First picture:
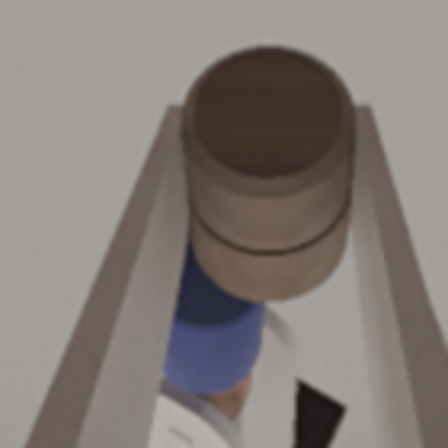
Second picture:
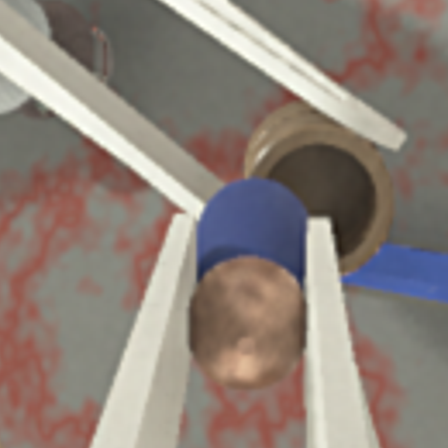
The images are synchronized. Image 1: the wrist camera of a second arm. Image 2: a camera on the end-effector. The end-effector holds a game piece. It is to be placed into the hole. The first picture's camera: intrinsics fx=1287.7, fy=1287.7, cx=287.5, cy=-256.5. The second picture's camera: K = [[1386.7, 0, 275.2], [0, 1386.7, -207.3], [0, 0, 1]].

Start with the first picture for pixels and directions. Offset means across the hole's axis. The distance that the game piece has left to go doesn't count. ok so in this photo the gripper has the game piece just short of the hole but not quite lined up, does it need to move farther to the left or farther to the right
farther to the right
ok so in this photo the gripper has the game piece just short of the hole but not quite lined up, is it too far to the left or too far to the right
too far to the left
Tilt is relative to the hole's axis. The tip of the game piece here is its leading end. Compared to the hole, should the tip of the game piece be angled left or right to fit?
Left.
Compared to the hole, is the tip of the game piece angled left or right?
Right.
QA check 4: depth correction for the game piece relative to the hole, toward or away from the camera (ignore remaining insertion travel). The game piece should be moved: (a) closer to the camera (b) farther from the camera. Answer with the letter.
b
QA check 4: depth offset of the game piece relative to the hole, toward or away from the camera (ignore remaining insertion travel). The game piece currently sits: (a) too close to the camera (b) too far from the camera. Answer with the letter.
a
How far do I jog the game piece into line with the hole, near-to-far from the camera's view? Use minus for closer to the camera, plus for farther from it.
+4.5 mm
